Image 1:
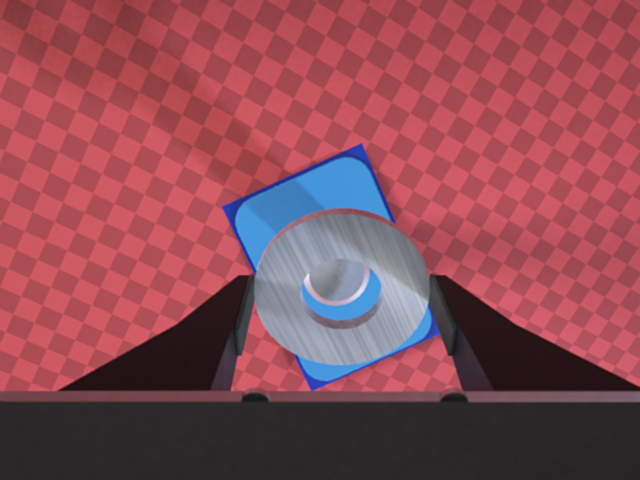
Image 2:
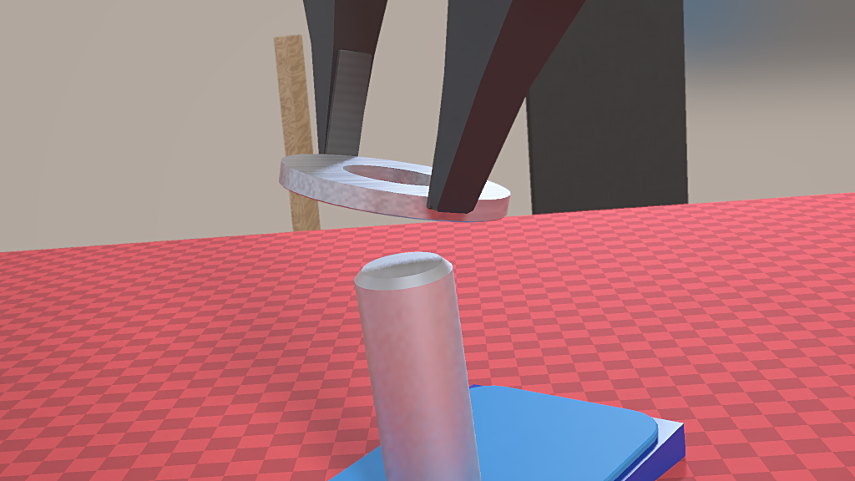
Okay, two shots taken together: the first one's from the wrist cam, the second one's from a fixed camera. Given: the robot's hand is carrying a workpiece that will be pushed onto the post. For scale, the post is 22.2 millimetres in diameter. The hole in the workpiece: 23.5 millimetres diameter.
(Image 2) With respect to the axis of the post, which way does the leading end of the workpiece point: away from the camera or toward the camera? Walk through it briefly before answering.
Leading end at (393, 196)
10 mm back along its center line: (399, 151)
If it were straight, that would be at (386, 151)
The difference has a component of 0.6 px away from the camera
At about 0.88 px/mm, that's 0.6 / 0.88 = 0.7 mm
Its back end leans asin(0.7 / 10) = 4° that way, so its leading end points toward the camera
Answer: Toward
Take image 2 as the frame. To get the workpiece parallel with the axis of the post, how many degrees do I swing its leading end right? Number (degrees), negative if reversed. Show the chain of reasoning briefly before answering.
Leading end at (393, 196)
10 mm back along its center line: (399, 151)
If it were straight, that would be at (386, 151)
The difference has a component of 13.1 px right
At about 4.63 px/mm, that's 13.1 / 4.63 = 2.8 mm
Its back end leans asin(2.8 / 10) = 16° that way, so its leading end points left
Answer: +16
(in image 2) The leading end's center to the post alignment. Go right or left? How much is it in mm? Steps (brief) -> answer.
Leading end at (393, 196), post at (402, 264)
Gap along the axis ≈ 15.6 mm
Pushed straight on, it lands at (403, 264)
Its miss has a component of 1.3 px right
Scale that way ≈ 4.5 px/mm
Offset = 1.3 / 4.5 = 0.3 mm
Answer: Left, 0.3 mm
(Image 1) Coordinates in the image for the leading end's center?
(341, 286)
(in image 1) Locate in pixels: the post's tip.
(336, 274)
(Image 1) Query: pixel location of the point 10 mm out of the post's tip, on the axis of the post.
(339, 281)
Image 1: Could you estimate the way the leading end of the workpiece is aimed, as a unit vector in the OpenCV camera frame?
[0.00, -0.43, 0.90]
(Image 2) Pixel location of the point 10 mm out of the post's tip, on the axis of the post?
(395, 221)
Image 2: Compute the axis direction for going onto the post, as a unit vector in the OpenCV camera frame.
[0.13, 0.95, 0.27]
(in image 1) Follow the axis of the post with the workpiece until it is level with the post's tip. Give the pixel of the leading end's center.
(336, 275)
